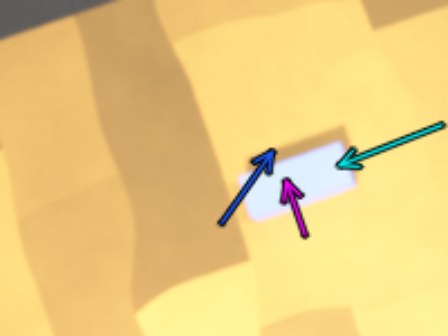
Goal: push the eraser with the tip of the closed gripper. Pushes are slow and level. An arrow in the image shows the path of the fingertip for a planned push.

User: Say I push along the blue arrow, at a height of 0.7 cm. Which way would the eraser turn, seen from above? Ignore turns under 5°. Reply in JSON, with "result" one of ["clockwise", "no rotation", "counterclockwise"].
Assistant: {"result": "clockwise"}
